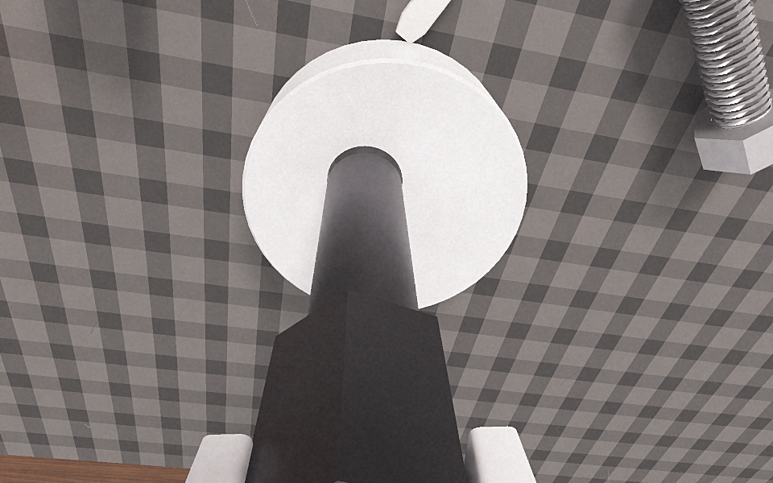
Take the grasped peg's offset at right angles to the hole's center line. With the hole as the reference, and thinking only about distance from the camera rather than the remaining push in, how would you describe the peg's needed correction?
Closer to the camera

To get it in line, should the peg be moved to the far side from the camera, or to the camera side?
To the camera side, 1.1 mm.
